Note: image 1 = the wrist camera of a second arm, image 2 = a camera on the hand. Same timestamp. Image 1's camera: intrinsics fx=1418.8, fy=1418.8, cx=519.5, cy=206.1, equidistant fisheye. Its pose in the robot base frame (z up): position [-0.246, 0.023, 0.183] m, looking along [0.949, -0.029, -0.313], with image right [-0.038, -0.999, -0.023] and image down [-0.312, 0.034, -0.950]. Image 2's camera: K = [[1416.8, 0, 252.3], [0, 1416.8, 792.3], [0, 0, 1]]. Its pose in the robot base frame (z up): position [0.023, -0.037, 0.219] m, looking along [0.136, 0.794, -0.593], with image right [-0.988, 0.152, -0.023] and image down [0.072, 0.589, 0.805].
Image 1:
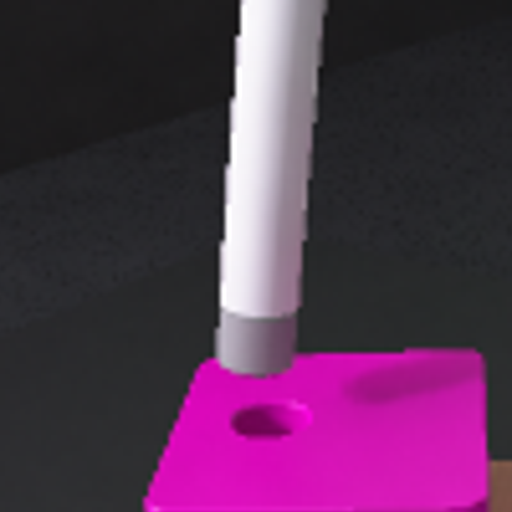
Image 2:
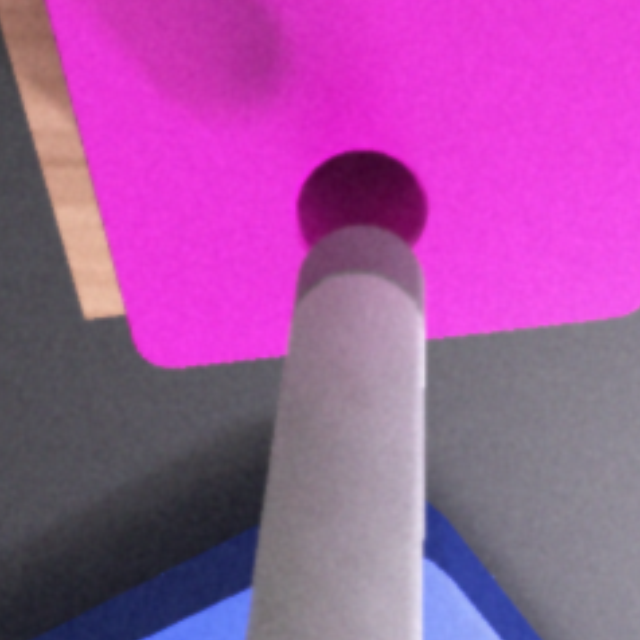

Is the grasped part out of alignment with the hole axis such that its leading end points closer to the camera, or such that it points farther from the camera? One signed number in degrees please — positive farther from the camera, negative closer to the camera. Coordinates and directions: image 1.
-1
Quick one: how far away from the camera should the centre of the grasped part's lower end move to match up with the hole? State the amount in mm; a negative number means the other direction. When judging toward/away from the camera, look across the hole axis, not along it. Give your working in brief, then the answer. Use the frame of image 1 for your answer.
Image 1: leading end at [255, 364], hole at [271, 419]
Image 2: leading end at [360, 285], hole at [359, 212]
Let g be the gap along the axis, d the offset away from image 1's camera, and s the offset to the right in image 1
s ≈ -2.1 mm
In image 1 it looks 11.9 mm out along the axis: 0.9 g + 0.44 d = 11.9
In image 2 it looks -0.2 mm across the axis (right is positive): -0.97 d - 0.23 s = -0.2
Solving: g = 12.9 mm, d = 0.7 mm
=> -0.7
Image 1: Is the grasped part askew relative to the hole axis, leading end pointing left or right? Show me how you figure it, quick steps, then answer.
Leading end at [255, 364]
50 mm back along its center line: [271, 136]
If it were straight, that would be at [234, 138]
The difference has a component of 37.1 px right
At about 4.91 px/mm, that's 37.1 / 4.91 = 7.6 mm
Its tail end leans asin(7.6 / 50) = 9° that way, so its leading end points left
=> left
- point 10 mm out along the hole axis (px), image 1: [266, 377]
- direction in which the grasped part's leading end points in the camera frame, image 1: [-0.12, 0.96, 0.26]
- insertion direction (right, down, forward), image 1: [0.02, 0.95, 0.31]
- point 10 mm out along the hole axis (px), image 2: [360, 256]
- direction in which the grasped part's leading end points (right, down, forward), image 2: [0.09, -0.71, 0.70]
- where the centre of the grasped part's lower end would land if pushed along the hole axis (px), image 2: [358, 228]
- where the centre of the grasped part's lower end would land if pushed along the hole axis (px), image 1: [261, 418]
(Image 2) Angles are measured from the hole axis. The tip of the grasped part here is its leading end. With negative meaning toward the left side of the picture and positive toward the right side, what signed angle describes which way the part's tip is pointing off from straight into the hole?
+3°
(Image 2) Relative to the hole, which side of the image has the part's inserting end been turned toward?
Right
